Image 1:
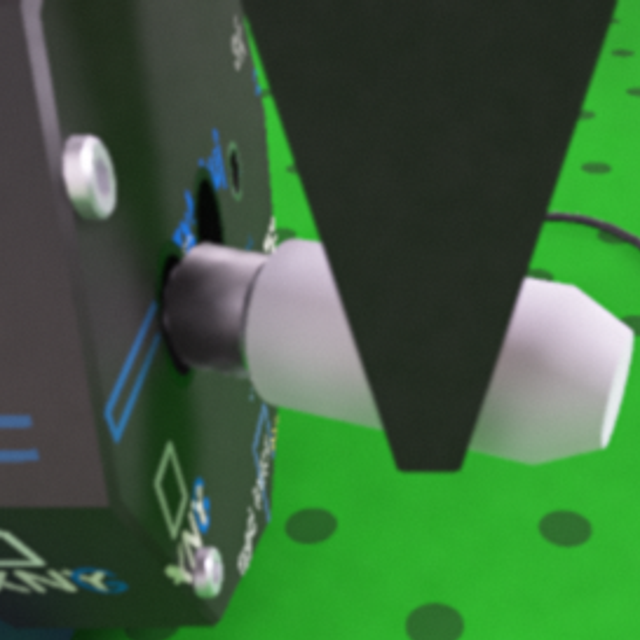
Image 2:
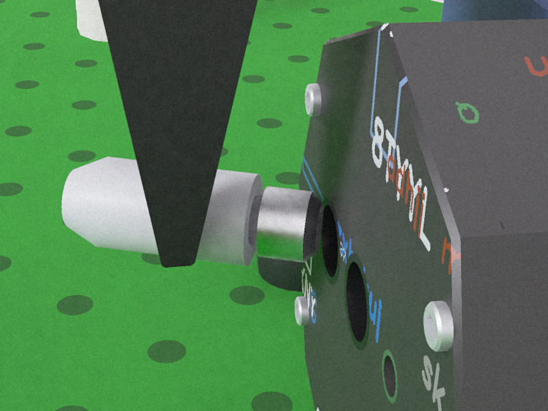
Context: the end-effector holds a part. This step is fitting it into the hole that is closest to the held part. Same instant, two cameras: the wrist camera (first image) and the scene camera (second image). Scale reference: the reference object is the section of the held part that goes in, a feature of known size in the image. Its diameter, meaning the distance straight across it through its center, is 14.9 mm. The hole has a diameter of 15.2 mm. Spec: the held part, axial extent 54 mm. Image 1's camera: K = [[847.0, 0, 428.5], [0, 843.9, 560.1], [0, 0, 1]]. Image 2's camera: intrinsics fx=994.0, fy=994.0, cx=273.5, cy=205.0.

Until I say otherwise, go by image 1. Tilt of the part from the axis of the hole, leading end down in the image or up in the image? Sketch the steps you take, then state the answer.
Leading end at [188, 304]
50 mm back along its center line: [582, 383]
If it were straight, that would be at [591, 299]
The difference has a component of 78.5 px down in the image
At about 8.84 px/mm, that's 78.5 / 8.84 = 8.9 mm
Its back end leans asin(8.9 / 50) = 10° that way, so its leading end points up in the image
Answer: Up
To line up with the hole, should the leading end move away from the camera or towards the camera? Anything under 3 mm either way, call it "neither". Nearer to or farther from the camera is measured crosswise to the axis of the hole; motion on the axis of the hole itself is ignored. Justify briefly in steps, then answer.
Image 1: leading end at [188, 304], hole at [178, 315]
Image 2: leading end at [319, 228], hole at [329, 241]
Let g be the gap along the axis, d the offset away from image 1's camera, and s the offset downward in image 1
s ≈ -1.4 mm
In image 1 it looks 1.3 mm out along the axis: 0.96 g + 0.28 d = 1.3
In image 2 it looks -2.8 mm across the axis (down is positive): 0.87 d + 0.49 s = -2.8
Solving: g = 2.1 mm, d = -2.4 mm
Answer: neither
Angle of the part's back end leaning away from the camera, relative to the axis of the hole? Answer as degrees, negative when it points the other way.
-18
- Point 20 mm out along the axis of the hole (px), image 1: [335, 314]
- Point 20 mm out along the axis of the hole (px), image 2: [234, 247]
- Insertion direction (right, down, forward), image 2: [0.98, -0.06, 0.17]
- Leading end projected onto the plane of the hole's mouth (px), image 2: [328, 227]
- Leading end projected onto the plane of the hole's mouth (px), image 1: [172, 304]
